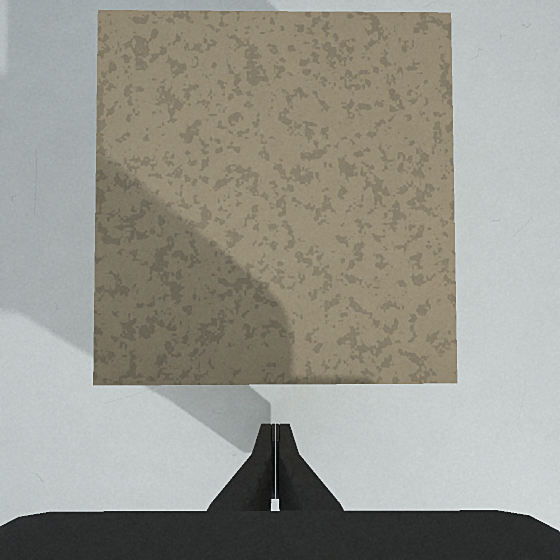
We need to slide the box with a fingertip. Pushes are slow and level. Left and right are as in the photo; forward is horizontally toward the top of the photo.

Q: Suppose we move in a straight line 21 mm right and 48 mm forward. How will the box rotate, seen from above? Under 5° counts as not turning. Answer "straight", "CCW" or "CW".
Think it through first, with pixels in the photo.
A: The push goes from (275, 449) to (328, 323).
In the photo, it goes mostly up.
The center of mass is at (275, 216). Projected to the push's height, it's at (275, 227).
The push's line passes right of the center of mass.
Pushing up, right of the center of mass, turns it counterclockwise.
Answer: CCW
